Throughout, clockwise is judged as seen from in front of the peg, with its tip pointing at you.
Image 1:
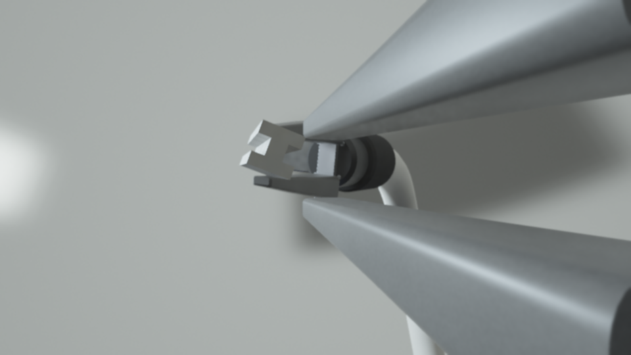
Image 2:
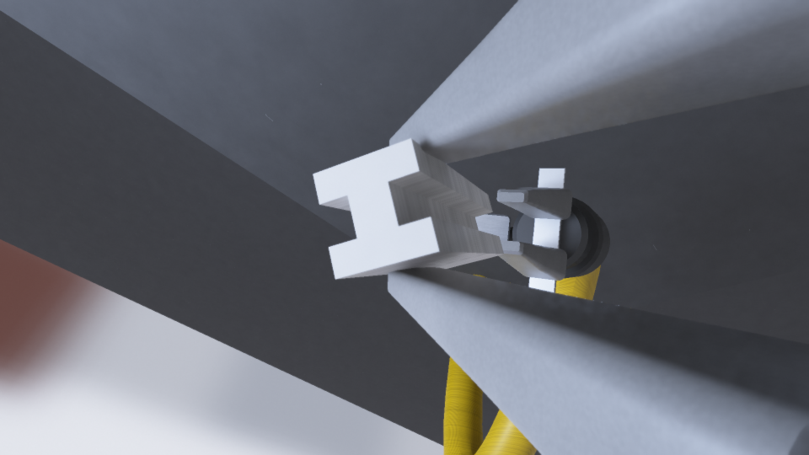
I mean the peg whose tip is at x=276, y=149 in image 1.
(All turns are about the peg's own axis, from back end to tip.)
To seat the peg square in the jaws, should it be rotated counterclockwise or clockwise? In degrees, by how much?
counterclockwise, 16°
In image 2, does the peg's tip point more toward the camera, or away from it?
away
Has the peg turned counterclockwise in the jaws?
no
